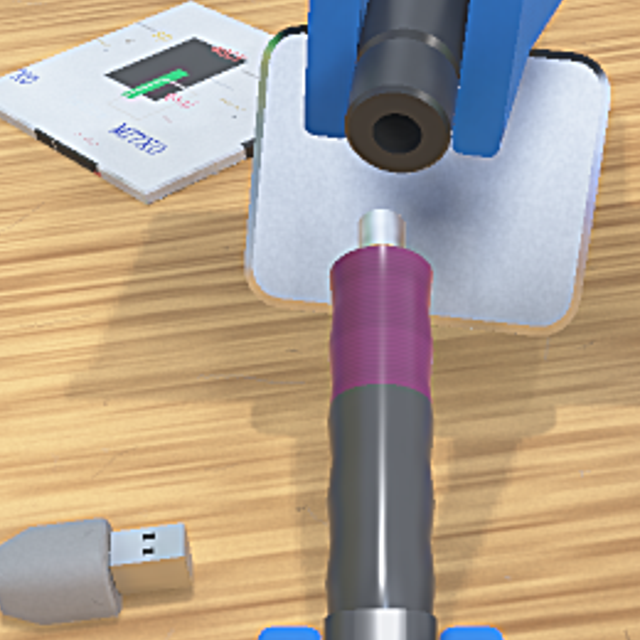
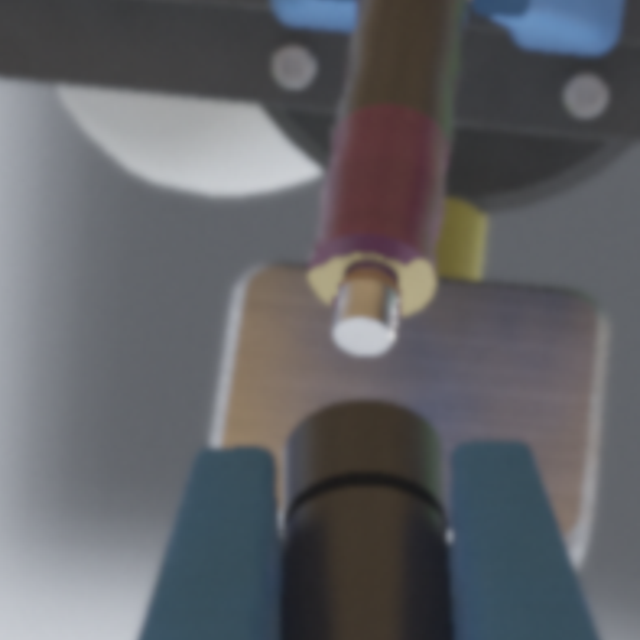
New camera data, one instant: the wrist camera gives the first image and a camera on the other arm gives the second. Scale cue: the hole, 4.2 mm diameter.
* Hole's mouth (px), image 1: (397, 134)
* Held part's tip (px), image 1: (381, 223)
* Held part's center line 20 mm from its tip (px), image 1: (380, 456)
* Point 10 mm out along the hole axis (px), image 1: (381, 223)
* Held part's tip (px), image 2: (362, 336)
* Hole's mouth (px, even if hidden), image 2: (363, 452)
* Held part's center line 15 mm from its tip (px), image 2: (389, 160)
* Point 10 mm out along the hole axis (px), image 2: (360, 332)
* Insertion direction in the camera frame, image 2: [0.01, 0.75, -0.66]
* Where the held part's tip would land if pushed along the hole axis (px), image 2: (365, 479)
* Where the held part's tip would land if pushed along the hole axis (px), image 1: (400, 112)

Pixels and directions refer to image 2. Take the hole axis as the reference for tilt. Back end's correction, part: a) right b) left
b

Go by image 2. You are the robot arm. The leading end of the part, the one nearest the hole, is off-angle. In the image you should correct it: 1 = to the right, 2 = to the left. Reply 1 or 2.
1

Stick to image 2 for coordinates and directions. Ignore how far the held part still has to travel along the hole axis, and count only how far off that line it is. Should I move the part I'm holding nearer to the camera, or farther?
I should move it nearer.

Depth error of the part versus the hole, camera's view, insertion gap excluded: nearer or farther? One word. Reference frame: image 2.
farther

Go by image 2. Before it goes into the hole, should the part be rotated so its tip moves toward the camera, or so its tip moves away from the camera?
It should be rotated so its tip moves toward the camera.

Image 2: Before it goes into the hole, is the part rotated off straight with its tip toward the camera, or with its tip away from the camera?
It's rotated with its tip away from the camera.

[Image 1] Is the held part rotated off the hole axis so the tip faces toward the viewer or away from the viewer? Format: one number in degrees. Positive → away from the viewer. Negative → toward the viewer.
-8.4

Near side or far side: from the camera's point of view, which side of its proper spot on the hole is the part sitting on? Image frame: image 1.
Near side
